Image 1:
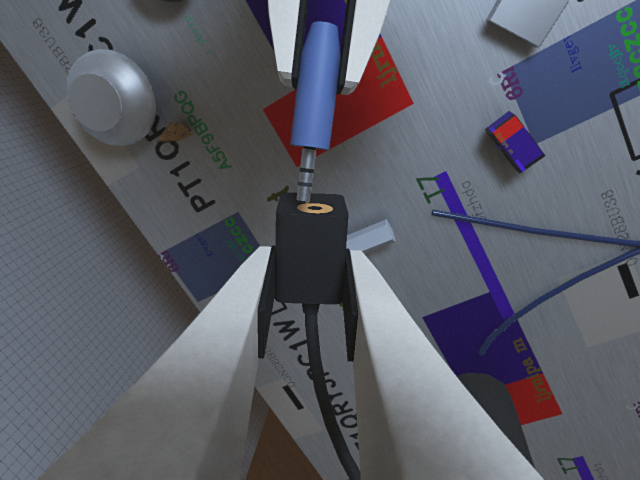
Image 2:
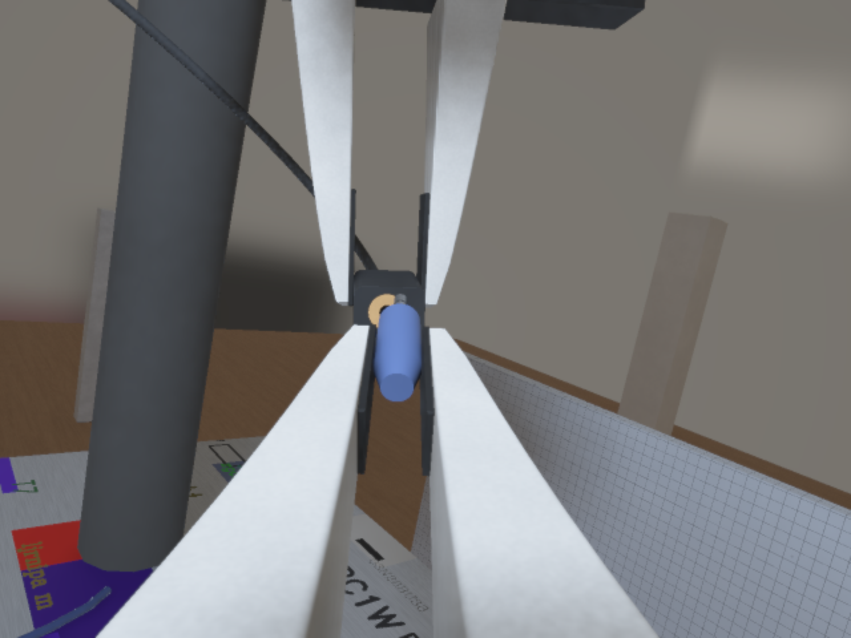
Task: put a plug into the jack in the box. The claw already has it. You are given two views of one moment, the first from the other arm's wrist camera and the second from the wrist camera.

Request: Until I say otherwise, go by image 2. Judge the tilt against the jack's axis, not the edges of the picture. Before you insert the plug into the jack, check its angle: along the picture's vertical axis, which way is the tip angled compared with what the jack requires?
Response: Up
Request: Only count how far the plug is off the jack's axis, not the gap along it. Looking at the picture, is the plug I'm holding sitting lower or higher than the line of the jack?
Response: higher
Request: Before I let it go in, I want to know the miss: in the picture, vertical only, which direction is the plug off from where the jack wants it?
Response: Up
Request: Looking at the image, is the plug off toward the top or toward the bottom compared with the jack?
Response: It's off toward the top of the image.
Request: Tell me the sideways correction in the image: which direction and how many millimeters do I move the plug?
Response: Left, 3.4 mm
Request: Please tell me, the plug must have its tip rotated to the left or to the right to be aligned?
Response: To the left.
